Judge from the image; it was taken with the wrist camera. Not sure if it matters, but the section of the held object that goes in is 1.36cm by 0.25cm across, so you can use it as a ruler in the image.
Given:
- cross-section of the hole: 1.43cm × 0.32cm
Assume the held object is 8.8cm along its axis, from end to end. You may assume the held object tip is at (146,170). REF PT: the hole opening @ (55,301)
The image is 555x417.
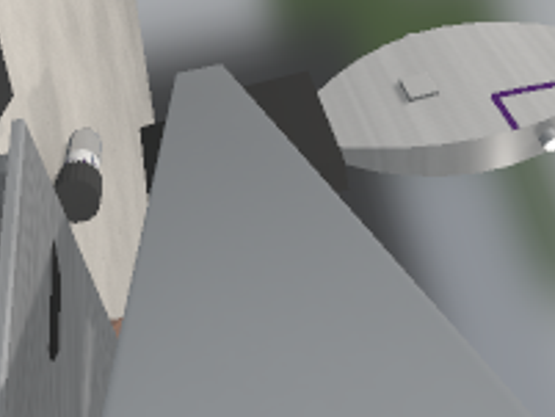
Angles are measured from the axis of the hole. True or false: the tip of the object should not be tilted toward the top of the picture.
False

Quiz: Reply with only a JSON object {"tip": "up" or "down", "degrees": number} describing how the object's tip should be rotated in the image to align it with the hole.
{"tip": "up", "degrees": 2}
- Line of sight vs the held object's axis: 82°
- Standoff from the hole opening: 13.0 mm

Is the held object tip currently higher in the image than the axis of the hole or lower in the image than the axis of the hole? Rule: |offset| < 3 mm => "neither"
Higher

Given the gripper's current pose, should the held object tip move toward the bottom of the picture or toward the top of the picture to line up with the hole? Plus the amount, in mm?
Down, 13.4 mm

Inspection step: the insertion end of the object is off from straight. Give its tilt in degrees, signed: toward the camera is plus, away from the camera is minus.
-3°

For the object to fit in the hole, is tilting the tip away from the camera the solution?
No

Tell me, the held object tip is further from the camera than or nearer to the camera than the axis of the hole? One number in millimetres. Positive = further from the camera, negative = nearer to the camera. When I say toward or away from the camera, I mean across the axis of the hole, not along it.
6.1

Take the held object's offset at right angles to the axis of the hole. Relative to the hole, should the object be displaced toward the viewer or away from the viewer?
Toward the viewer
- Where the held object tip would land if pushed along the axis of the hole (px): (51,189)
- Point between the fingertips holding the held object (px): (214,140)
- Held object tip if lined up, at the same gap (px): (161,282)

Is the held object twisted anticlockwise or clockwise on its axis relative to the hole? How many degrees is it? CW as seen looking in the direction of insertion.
Anticlockwise, 1°
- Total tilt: 4°
